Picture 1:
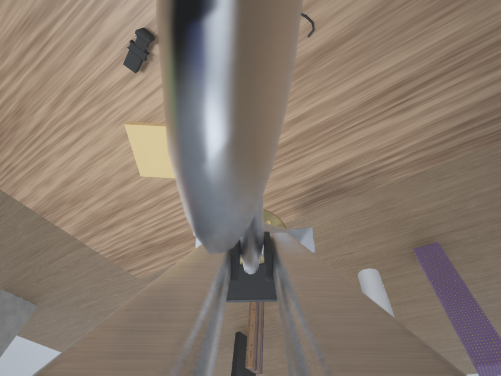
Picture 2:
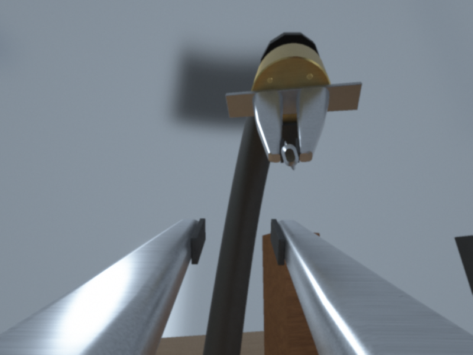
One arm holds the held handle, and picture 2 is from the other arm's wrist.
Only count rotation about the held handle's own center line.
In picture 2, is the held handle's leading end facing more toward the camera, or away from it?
Toward
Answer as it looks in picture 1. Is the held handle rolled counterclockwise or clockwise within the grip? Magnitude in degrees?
16° clockwise
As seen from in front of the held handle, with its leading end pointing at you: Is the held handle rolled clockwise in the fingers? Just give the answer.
No
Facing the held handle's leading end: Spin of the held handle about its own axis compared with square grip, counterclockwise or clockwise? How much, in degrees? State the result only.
16° counterclockwise
